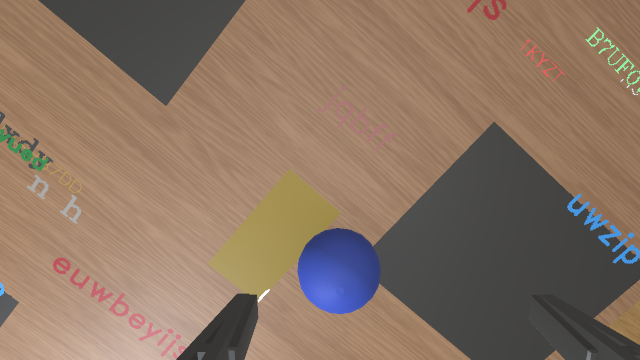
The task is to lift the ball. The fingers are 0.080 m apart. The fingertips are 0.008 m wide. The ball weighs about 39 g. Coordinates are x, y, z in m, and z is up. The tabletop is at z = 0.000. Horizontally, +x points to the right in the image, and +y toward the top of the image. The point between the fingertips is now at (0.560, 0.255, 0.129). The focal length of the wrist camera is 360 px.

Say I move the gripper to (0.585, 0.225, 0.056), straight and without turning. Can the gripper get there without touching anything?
Yes

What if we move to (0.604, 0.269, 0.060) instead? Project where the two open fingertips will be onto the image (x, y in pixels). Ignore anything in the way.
(378, 199) and (549, 198)

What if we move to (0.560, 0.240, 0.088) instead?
(278, 284) and (471, 285)
